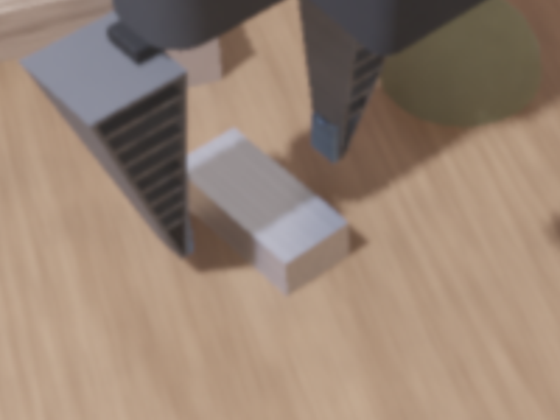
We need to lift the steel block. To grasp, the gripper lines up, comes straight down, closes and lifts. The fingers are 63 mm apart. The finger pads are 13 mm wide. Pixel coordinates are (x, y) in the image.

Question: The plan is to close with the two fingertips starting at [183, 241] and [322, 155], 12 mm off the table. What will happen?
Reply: It's held firmly, and lifts cleanly.
